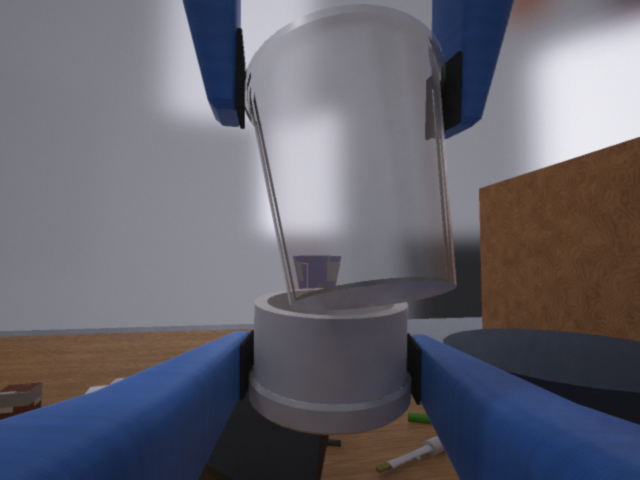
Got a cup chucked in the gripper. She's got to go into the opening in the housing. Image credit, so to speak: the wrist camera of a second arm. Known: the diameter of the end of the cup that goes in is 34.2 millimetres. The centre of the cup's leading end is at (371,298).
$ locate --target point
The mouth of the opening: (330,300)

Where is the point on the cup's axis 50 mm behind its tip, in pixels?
(343,100)
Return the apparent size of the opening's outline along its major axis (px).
127 px
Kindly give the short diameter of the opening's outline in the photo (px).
25 px
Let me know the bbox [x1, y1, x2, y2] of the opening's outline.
[267, 289, 394, 315]
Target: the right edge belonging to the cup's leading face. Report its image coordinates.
(452,289)
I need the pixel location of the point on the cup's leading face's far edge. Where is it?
(369,307)
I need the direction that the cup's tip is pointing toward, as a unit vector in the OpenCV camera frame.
[0.10, 0.95, -0.30]
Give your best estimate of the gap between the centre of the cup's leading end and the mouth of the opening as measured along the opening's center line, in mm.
7.9 mm
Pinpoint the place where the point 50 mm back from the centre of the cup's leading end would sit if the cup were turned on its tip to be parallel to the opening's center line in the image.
(375,57)
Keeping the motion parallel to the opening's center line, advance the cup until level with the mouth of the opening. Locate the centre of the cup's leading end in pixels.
(370,335)
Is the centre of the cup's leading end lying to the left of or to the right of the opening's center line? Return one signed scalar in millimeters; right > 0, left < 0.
10.2
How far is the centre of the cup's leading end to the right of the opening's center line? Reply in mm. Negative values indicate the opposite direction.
10.2
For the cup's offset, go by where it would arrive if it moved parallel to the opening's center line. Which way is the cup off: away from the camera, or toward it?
toward
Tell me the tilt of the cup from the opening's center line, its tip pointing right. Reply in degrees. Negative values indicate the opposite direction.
8
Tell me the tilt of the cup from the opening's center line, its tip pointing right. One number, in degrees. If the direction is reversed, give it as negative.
8
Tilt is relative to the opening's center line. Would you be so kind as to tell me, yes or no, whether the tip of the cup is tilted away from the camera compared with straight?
No
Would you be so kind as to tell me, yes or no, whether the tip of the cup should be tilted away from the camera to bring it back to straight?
Yes
